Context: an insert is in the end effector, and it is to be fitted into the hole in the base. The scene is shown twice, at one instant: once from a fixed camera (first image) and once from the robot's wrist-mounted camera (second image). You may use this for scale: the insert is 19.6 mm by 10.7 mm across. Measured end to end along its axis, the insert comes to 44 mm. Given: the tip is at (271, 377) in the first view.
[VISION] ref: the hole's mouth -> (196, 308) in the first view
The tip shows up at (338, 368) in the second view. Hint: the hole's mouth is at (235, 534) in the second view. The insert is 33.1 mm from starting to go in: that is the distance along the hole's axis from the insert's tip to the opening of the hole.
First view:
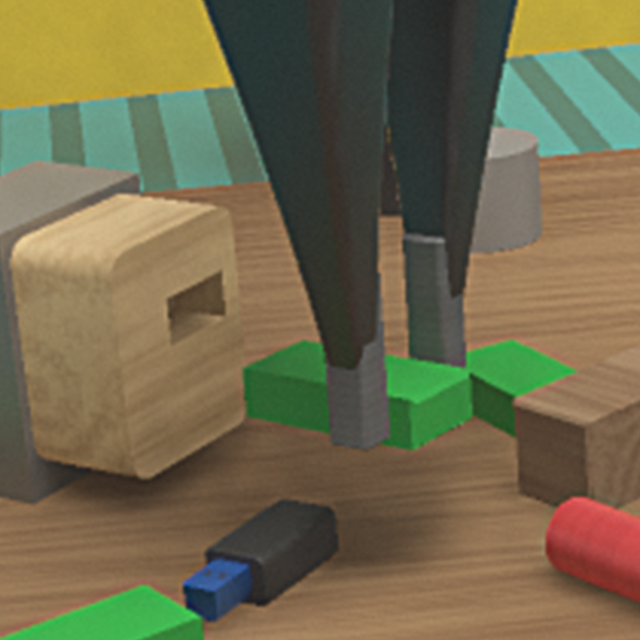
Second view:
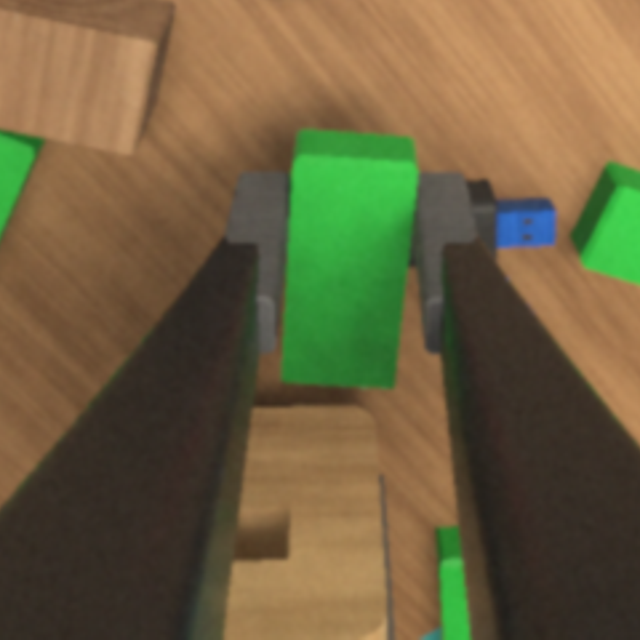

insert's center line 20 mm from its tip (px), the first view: (347, 391)
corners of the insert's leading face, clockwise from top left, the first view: (241, 370), (296, 344), (299, 383), (245, 409)
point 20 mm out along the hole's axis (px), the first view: (271, 319)
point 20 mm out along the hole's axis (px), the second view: (230, 448)
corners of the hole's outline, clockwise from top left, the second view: (185, 510), (290, 508), (288, 560), (176, 562)
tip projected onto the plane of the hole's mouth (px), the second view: (339, 512)
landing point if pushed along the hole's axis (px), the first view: (144, 355)
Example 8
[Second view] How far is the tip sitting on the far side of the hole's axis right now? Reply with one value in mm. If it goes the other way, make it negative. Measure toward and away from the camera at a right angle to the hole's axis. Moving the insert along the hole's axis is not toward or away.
3.0
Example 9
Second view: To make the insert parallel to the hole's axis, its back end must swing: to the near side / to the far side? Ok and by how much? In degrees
1° to the far side
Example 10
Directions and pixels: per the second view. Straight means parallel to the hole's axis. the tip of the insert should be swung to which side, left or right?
right
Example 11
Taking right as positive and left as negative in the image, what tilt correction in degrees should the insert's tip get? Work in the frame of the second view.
4°
